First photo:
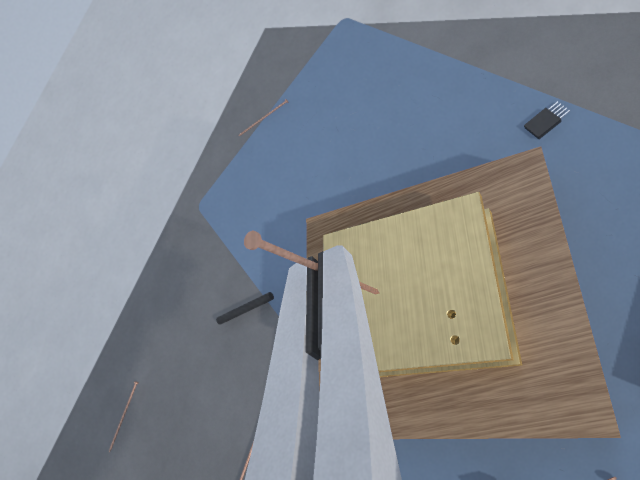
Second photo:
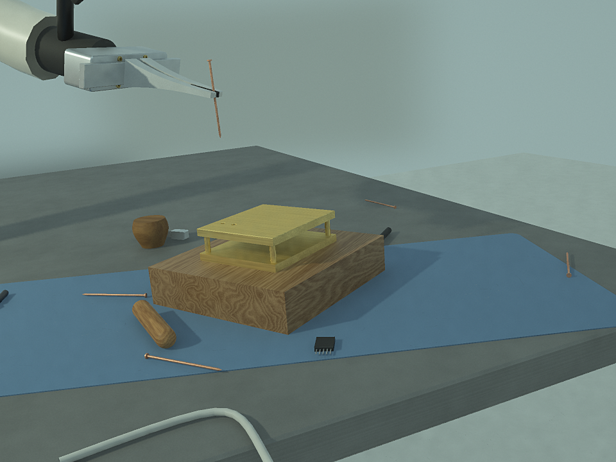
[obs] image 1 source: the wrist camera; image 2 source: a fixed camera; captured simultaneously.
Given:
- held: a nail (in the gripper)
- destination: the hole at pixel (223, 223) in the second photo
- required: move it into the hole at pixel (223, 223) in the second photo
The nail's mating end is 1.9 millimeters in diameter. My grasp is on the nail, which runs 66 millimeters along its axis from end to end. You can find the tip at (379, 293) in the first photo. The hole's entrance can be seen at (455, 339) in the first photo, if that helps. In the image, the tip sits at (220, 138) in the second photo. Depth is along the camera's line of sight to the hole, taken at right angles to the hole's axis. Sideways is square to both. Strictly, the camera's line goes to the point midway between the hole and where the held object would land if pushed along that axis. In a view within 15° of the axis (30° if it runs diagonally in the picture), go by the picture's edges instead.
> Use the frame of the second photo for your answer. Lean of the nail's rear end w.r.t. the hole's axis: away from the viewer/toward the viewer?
Away
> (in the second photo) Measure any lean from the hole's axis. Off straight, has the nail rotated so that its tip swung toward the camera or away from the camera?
Toward the camera
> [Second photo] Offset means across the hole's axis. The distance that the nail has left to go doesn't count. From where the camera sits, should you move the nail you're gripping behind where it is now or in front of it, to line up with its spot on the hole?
Behind
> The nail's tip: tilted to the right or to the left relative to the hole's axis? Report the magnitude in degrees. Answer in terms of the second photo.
Right, 2 deg
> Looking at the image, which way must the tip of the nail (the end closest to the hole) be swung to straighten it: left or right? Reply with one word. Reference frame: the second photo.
left
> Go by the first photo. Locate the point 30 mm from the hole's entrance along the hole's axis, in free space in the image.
(433, 329)
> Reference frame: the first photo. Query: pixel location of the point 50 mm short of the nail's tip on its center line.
(292, 257)
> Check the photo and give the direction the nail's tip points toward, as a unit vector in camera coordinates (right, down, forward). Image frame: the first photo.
[0.54, 0.28, 0.79]
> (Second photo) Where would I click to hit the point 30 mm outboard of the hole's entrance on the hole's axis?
(219, 190)
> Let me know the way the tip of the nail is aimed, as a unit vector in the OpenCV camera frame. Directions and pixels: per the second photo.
[0.11, 0.97, 0.23]
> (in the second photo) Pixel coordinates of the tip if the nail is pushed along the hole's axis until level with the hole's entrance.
(229, 222)
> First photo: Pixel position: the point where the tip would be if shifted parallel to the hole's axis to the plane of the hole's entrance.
(447, 329)
